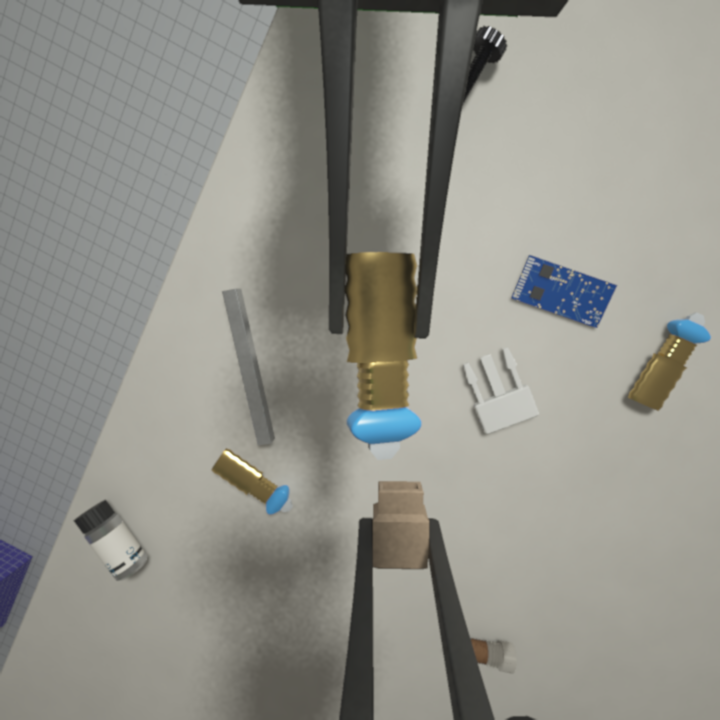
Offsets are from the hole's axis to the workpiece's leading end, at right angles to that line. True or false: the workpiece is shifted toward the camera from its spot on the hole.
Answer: False

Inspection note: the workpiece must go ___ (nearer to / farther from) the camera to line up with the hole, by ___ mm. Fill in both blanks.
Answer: Nearer to, 12.5 mm

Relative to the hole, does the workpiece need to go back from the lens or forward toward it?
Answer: Forward toward the lens, 12.5 mm.

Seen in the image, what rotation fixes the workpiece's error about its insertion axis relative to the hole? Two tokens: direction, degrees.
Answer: clockwise 14

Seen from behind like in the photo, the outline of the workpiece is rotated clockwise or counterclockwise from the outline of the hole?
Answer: counterclockwise

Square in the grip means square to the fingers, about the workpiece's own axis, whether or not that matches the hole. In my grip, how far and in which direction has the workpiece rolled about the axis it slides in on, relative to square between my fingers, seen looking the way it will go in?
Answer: 14° counterclockwise

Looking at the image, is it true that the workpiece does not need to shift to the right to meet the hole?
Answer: No

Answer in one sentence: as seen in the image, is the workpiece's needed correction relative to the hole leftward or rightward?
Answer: Its needed correction is rightward.
